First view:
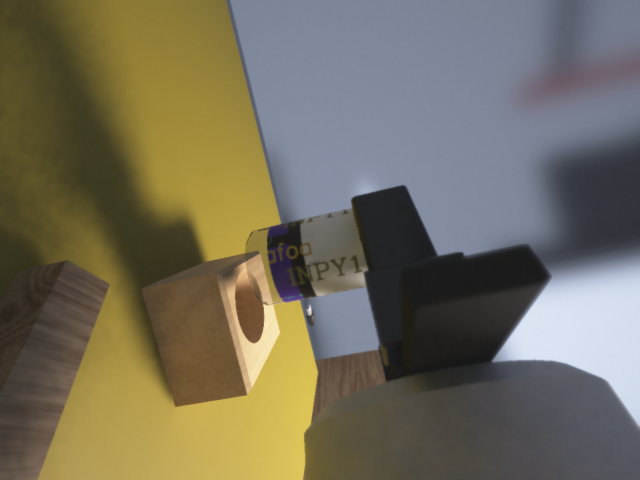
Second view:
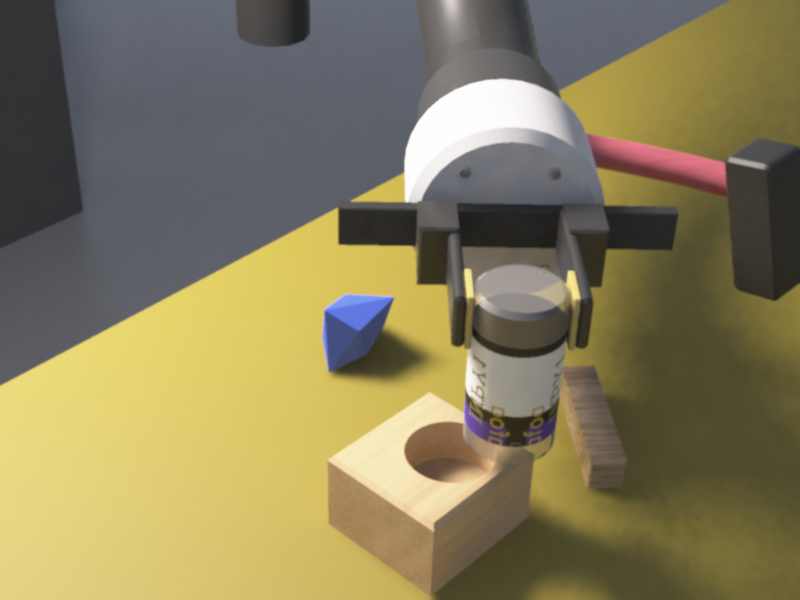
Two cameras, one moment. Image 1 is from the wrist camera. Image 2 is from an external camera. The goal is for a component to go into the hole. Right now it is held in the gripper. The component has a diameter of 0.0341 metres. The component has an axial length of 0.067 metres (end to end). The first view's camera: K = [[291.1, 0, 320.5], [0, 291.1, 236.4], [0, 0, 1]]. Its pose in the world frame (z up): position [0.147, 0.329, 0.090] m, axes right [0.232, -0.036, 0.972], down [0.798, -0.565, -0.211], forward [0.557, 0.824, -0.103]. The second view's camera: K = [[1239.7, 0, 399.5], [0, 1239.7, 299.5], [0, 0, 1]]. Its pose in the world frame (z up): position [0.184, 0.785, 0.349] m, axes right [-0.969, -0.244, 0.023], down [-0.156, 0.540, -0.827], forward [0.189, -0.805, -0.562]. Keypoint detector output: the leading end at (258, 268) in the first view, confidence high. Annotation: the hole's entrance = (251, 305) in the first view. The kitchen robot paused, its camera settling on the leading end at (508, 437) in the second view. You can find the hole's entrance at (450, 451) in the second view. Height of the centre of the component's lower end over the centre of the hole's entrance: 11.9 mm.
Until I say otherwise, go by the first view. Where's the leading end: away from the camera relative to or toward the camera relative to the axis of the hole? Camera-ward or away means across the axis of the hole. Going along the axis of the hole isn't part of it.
toward
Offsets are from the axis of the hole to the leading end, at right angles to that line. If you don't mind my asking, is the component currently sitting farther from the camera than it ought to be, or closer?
closer
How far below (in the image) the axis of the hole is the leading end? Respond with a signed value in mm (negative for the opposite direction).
-16.3
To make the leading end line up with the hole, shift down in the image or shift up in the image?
down
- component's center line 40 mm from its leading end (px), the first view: (346, 249)
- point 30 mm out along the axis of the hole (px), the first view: (310, 293)
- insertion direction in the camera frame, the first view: [-0.97, 0.21, 0.10]
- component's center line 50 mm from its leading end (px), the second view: (518, 328)
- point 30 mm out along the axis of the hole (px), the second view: (454, 389)
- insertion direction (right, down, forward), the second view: [-0.02, 0.83, 0.56]
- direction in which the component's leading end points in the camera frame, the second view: [-0.02, 0.83, 0.56]
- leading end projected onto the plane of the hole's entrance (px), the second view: (505, 461)
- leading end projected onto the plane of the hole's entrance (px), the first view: (233, 273)
